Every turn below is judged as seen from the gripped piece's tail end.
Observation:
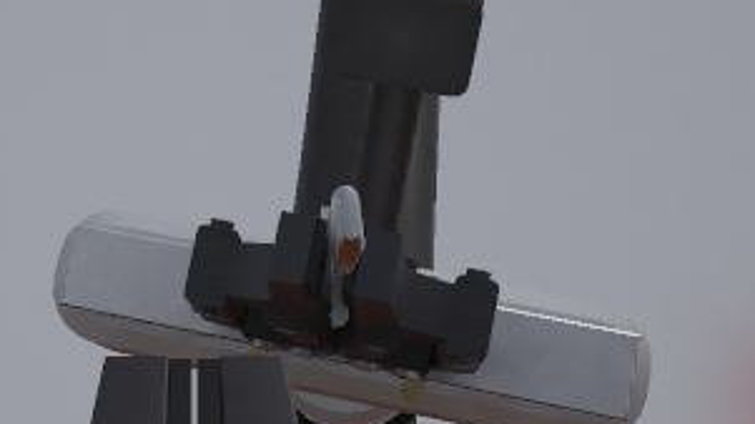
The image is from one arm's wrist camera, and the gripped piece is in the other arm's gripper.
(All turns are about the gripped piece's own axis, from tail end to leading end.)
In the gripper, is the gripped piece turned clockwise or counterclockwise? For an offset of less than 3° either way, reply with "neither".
Clockwise
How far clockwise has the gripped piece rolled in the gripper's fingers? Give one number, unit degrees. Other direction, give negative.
19
